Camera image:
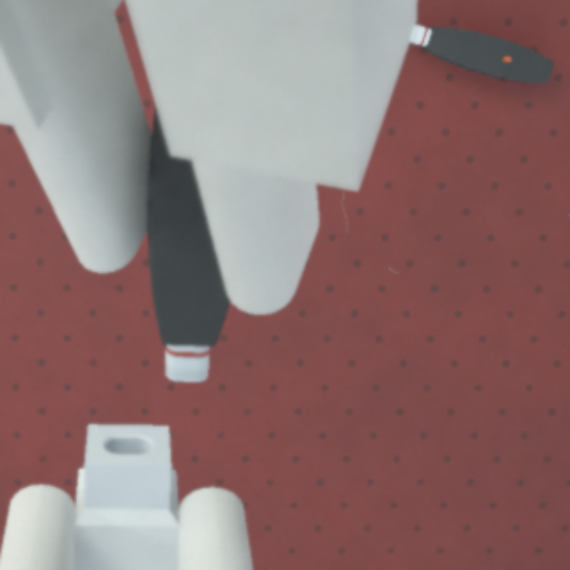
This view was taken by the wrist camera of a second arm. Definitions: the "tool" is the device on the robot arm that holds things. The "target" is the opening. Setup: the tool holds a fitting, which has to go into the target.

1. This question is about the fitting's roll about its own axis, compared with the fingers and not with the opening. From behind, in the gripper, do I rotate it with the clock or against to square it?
with

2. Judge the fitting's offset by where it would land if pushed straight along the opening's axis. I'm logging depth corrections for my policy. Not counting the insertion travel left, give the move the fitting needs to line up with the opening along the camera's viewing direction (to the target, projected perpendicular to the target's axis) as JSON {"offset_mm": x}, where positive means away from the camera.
{"offset_mm": -10.8}

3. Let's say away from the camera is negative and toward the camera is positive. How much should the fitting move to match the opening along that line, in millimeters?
+10.8 mm

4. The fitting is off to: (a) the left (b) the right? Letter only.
b

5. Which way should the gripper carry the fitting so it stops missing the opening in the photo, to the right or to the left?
It should carry it to the left.
